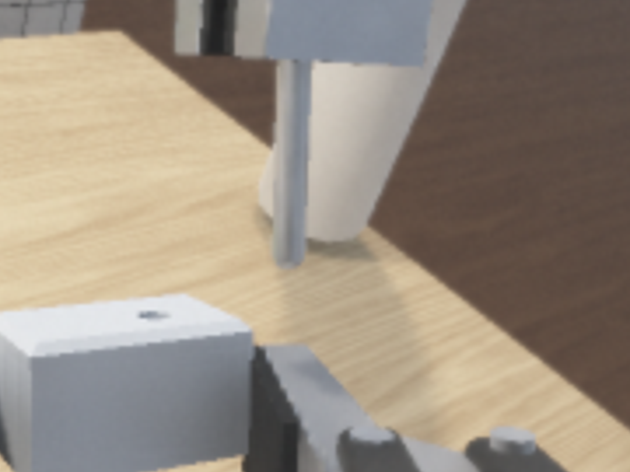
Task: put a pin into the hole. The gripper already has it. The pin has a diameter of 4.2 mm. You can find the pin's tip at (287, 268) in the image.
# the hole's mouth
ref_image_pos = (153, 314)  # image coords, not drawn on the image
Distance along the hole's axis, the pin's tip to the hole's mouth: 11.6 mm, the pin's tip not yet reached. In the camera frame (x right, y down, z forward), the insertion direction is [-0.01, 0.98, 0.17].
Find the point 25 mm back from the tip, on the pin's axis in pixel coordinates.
(294, 69)
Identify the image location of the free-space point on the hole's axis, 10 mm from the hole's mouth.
(154, 249)
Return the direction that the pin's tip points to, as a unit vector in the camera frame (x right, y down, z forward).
[0.00, 0.98, 0.21]
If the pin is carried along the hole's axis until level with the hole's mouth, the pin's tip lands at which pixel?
(284, 357)
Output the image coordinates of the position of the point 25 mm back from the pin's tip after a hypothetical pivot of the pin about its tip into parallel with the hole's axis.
(295, 69)
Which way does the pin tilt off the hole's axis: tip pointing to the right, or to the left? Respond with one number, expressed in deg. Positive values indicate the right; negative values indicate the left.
0.4
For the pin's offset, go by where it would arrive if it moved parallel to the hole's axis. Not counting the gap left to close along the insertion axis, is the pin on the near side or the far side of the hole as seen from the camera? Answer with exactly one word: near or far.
near
